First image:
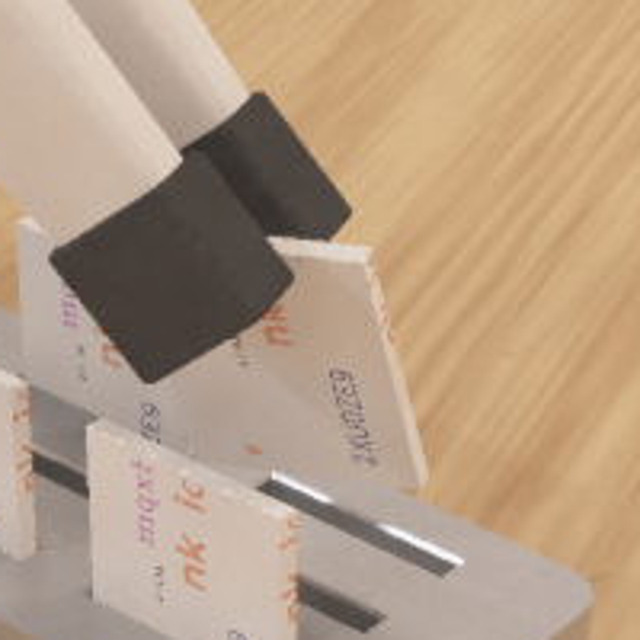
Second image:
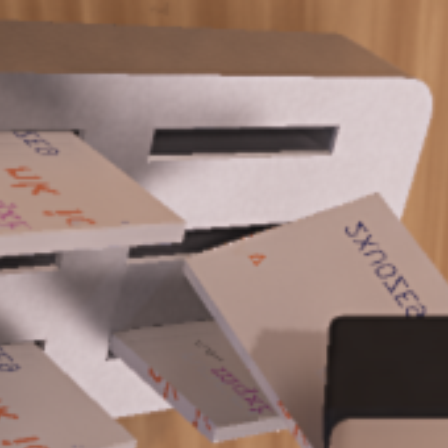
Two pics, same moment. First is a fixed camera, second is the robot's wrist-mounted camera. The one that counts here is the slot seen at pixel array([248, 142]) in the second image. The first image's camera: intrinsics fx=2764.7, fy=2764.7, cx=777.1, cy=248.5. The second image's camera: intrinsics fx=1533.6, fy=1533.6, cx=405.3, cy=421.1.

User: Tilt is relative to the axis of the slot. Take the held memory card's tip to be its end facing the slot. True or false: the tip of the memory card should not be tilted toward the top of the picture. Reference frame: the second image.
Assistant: True
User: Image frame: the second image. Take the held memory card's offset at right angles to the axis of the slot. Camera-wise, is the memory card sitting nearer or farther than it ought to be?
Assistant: farther
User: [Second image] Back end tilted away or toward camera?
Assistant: away
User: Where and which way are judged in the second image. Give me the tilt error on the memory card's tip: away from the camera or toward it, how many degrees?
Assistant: Toward the camera, 10°
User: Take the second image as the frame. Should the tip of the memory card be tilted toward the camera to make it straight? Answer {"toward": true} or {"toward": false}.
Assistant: {"toward": false}
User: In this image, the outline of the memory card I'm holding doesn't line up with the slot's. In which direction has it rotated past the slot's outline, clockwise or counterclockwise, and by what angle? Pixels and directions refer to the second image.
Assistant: Counterclockwise, 19°.
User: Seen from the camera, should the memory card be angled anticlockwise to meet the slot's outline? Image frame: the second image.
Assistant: No
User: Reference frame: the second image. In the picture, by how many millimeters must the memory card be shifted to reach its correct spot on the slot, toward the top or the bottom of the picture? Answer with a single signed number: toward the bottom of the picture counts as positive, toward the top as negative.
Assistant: -5 mm
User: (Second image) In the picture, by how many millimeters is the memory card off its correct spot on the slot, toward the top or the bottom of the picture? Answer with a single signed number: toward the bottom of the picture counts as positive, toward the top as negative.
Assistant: +5 mm
